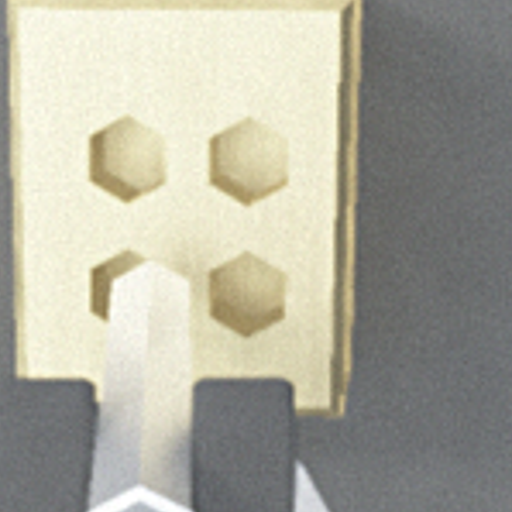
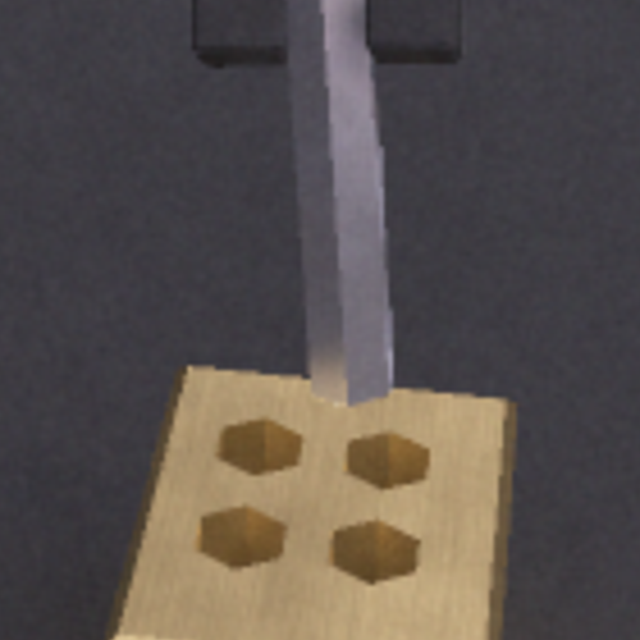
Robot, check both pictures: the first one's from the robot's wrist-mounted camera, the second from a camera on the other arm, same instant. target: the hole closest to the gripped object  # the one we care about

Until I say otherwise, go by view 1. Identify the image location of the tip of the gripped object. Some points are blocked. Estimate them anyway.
[151, 300]
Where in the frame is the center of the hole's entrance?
[127, 291]
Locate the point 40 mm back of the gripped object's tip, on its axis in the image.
[142, 485]
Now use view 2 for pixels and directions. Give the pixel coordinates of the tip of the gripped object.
[352, 388]
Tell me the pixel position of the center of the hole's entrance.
[387, 460]
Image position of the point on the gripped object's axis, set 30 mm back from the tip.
[332, 59]
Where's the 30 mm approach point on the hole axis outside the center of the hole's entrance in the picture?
[409, 161]
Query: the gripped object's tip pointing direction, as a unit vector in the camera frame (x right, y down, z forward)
[0.06, 0.95, 0.30]
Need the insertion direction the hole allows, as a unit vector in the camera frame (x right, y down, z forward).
[-0.05, 0.90, 0.43]
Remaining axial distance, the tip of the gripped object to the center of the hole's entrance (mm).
8 mm
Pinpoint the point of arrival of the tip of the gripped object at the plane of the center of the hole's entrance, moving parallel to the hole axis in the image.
[347, 461]
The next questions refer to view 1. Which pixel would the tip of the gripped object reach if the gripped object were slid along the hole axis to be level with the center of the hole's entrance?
[163, 284]
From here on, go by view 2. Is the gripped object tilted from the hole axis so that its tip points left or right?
Right
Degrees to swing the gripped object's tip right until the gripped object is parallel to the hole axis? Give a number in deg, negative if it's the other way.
-7
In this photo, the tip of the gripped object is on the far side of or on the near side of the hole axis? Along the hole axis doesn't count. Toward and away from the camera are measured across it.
Near side
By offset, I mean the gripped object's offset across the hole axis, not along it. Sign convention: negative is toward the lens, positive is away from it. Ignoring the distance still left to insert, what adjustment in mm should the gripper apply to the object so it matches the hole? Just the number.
1
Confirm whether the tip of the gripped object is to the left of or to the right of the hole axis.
Left
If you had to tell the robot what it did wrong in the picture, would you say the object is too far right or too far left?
I'd say it's too far left.
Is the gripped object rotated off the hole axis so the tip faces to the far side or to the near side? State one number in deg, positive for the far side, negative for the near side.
-8
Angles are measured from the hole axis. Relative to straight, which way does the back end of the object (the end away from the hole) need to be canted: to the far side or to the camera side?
Camera side
